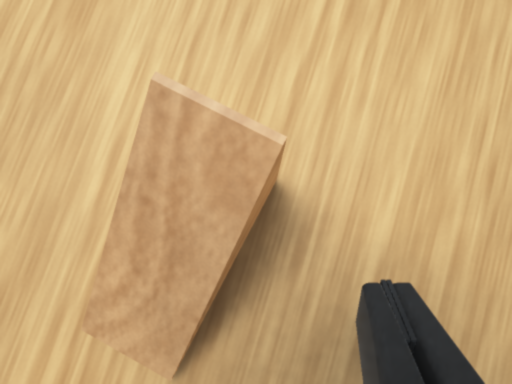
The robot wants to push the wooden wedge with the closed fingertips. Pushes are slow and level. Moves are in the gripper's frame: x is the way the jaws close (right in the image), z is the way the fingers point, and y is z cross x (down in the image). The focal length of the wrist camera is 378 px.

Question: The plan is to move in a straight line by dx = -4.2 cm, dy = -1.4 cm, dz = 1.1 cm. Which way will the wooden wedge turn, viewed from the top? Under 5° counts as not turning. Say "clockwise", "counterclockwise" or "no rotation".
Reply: no rotation
